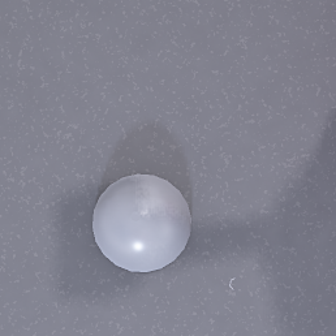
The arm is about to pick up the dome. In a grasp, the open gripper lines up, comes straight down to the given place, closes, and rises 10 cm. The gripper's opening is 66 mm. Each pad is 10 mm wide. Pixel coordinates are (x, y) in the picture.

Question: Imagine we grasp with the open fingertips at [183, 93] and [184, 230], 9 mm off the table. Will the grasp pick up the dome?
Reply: No
